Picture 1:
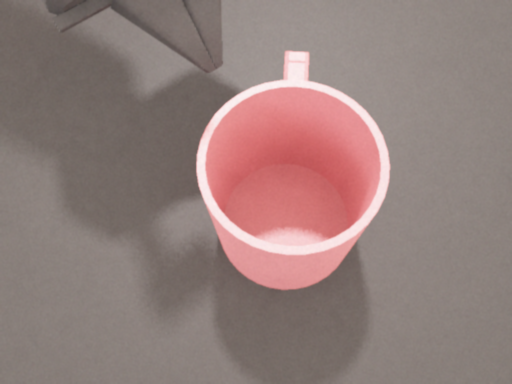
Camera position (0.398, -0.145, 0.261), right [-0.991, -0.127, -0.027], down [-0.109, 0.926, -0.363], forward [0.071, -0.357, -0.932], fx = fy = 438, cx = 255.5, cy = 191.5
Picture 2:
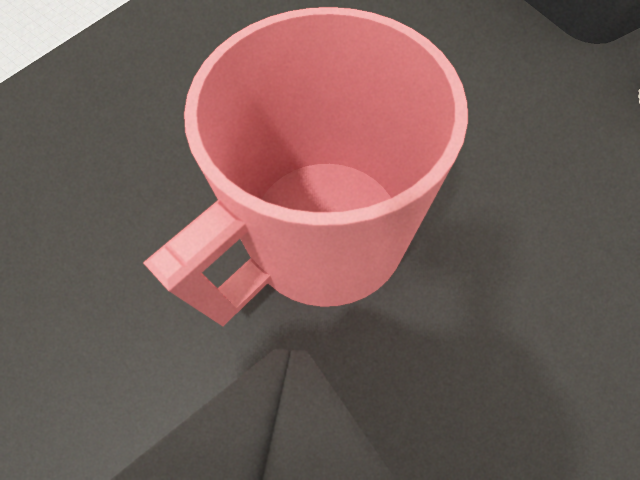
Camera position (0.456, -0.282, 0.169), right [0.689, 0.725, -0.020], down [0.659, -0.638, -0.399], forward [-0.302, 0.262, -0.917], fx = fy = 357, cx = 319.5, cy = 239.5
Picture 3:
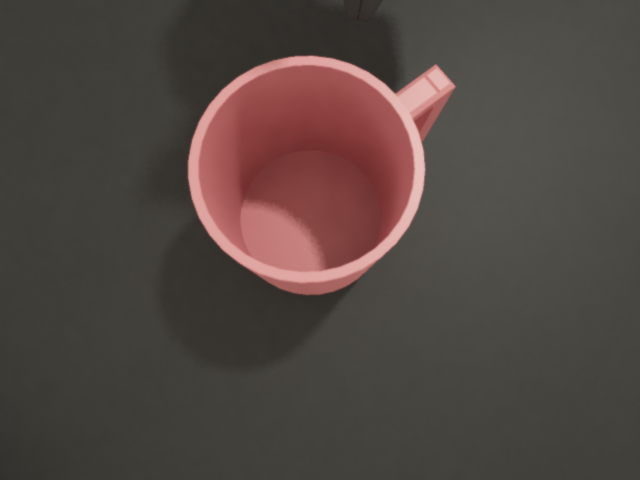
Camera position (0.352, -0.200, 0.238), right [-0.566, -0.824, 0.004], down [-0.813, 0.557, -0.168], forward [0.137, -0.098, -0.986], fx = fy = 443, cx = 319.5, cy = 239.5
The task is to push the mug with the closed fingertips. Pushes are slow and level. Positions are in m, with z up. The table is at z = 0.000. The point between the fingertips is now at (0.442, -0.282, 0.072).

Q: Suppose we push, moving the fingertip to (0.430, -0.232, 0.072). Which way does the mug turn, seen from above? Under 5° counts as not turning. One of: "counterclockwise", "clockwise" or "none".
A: counterclockwise

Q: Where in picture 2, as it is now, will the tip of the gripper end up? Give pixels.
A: (386, 209)

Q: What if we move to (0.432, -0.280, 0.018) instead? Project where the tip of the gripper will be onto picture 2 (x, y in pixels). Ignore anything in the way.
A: (291, 346)

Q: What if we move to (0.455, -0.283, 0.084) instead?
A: (321, 396)
